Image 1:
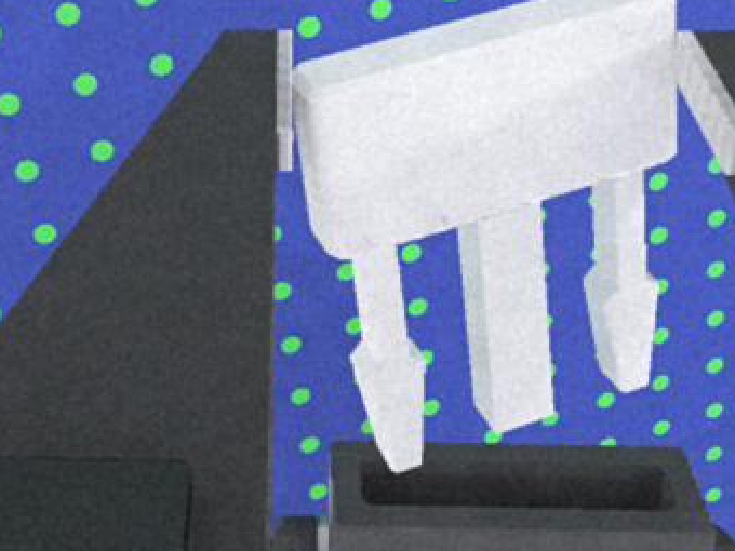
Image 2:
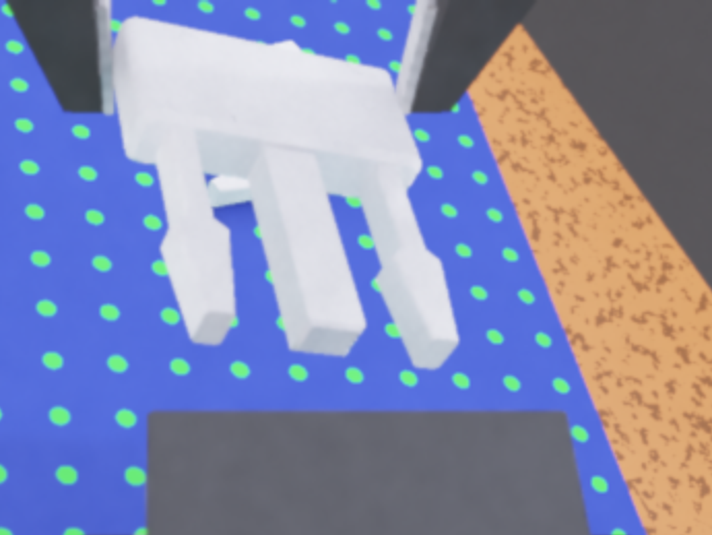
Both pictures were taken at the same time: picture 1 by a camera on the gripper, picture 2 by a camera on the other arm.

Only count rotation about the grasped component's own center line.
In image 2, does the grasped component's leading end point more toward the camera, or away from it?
Toward
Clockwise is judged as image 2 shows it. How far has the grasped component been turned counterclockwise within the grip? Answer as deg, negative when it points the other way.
-18.7
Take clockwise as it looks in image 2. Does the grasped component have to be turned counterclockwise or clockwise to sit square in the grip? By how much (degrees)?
Counterclockwise, 18.7°
